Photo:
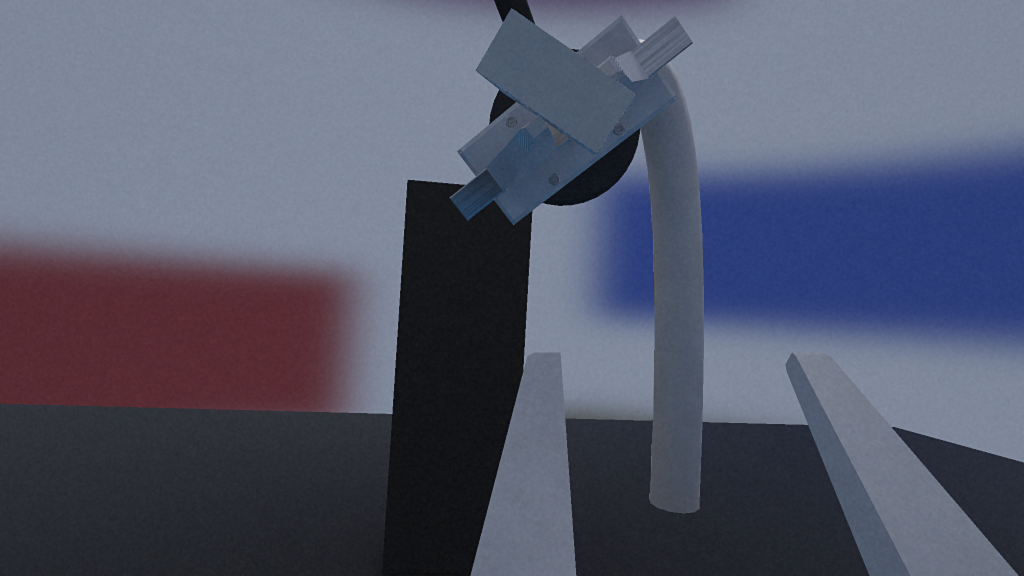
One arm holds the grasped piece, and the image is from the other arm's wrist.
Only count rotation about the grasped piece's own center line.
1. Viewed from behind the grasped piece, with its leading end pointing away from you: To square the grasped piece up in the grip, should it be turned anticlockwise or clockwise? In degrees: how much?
anticlockwise, 19°
